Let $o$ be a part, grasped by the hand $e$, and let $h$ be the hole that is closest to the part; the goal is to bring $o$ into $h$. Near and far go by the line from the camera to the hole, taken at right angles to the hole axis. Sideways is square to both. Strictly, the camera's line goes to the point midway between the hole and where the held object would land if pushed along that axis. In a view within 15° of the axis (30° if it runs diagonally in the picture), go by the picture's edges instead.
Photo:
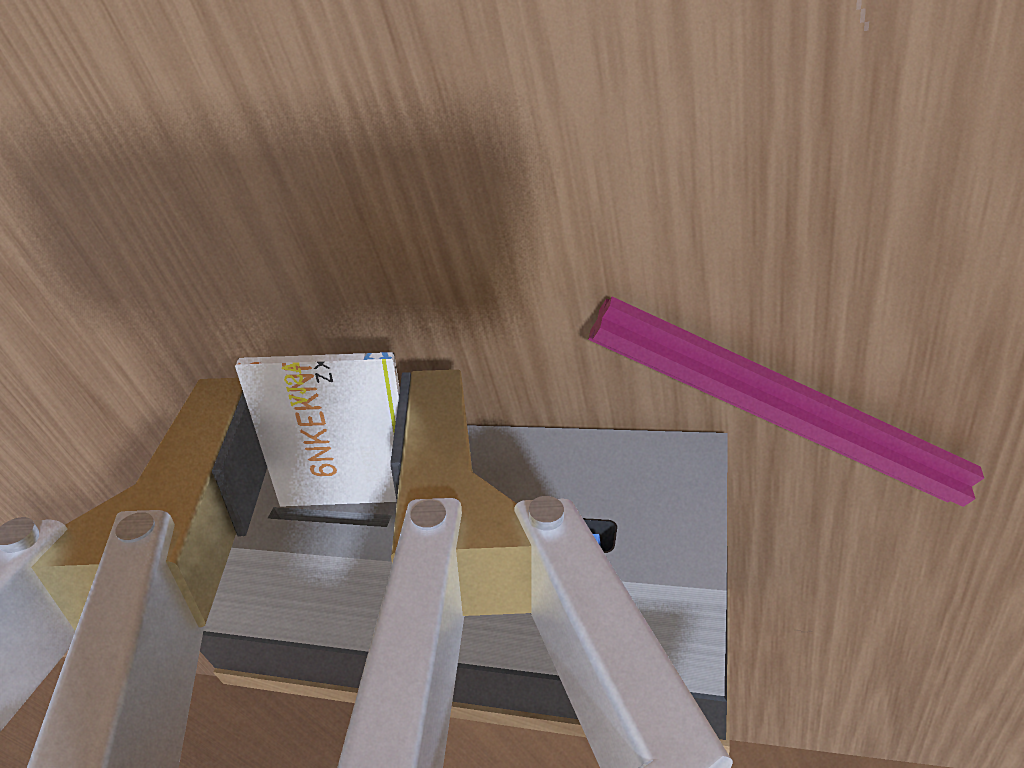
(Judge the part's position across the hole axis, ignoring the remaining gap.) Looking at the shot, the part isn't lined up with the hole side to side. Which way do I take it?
Left
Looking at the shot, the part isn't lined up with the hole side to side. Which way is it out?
Right
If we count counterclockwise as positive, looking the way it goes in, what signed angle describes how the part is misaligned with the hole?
15°
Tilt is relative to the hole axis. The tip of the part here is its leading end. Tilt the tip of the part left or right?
Right
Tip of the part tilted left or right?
Left
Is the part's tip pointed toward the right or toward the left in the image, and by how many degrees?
Toward the left, 9°
